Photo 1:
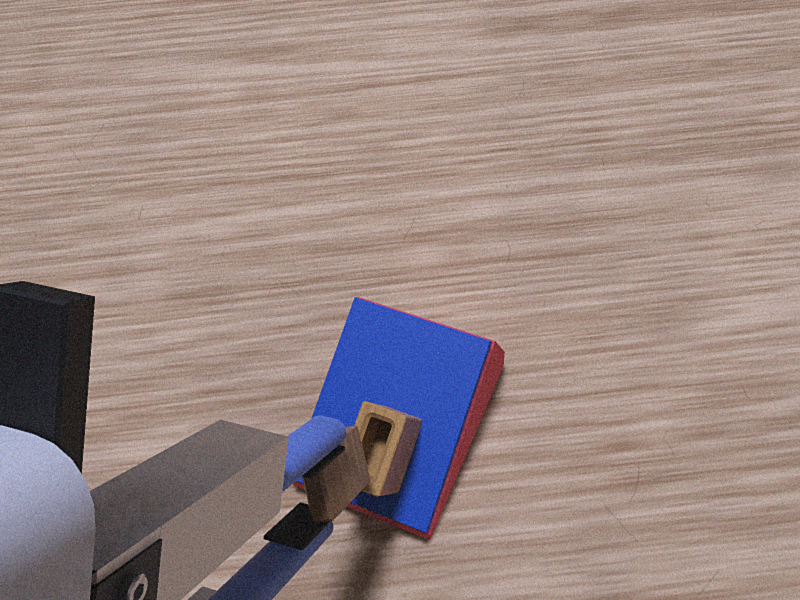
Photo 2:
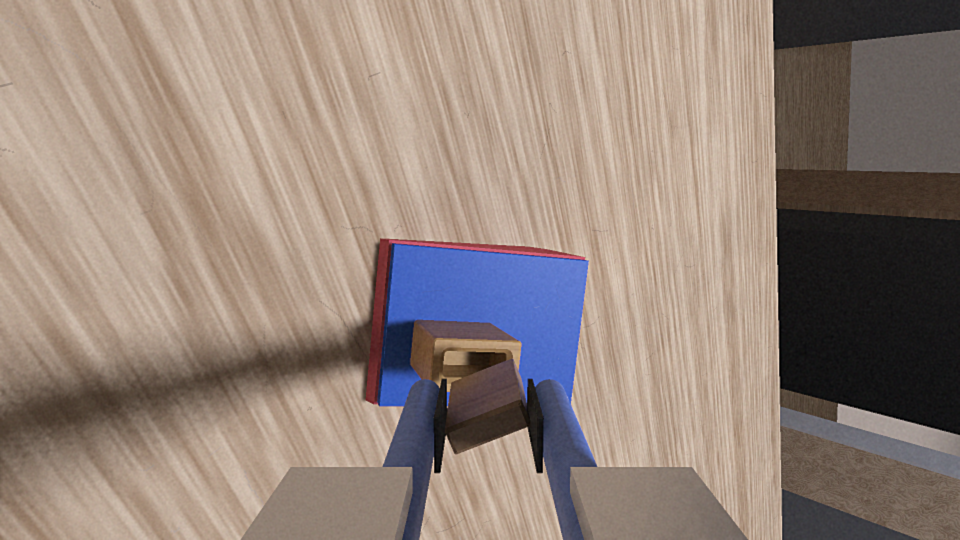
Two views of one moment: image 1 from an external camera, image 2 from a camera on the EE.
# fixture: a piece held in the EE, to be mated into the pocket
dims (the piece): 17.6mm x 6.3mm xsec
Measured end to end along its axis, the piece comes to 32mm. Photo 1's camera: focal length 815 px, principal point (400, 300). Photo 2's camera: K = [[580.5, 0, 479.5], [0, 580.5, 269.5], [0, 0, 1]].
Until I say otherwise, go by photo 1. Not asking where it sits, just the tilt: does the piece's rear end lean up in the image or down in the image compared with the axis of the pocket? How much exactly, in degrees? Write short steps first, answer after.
Tip at (355, 453)
30 mm back along its center line: (317, 488)
If it were straight, that would be at (323, 453)
The difference has a component of 35.7 px down in the image
At about 3.84 px/mm, that's 35.7 / 3.84 = 9.3 mm
Its rear end leans asin(9.3 / 30) = 18° that way, so its tip points up in the image
Answer: 18 deg down
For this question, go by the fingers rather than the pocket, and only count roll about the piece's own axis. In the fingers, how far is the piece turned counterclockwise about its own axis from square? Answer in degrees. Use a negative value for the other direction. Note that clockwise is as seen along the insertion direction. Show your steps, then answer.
Across its tip, its midline runs from (349, 427) to (361, 480)
Square in the fingers, that would run from (359, 427) to (351, 479)
So it's rolled about 22° counterclockwise
Answer: 22
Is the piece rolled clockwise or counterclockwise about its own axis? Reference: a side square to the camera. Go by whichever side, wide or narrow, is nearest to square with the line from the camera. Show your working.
Across its tip, its midline runs from (349, 427) to (361, 480)
Square to the camera, that would run from (337, 433) to (373, 474)
So it's rolled about 31° clockwise
Answer: Clockwise
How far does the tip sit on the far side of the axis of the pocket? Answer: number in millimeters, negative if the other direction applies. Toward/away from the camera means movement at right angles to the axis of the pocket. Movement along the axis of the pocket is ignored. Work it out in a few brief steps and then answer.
Photo 1: tip at (355, 453), pocket at (370, 448)
Photo 2: tip at (486, 380), pocket at (476, 366)
Let g be the gap along the axis, d the offset away from photo 1's camera, and s the offset downward in photo 1
s ≈ 1.8 mm
In photo 1 it looks 4.5 mm out along the axis: 0.26 g + 0.96 d - 0.01 s = 4.5
In photo 2 it looks 4.3 mm out along the axis: 0.42 g - 0.76 d - 0.5 s = 4.3
Solving: g = 14.0 mm, d = 0.9 mm
Answer: 0.9
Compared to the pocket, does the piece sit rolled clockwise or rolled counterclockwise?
Counterclockwise
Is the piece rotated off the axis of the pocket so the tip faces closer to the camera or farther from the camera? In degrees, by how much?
4 deg closer
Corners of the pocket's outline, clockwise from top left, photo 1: (369, 415), (391, 423), (371, 481), (349, 472)
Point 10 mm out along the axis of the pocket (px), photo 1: (362, 448)
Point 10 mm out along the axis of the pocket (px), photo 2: (488, 376)
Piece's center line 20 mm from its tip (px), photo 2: (487, 407)
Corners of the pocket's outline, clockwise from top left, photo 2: (446, 352), (508, 353), (505, 379), (443, 379)
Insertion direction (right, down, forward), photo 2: [-0.32, -0.12, 0.94]
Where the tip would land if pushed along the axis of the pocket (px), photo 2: (470, 365)
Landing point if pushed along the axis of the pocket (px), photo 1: (367, 453)
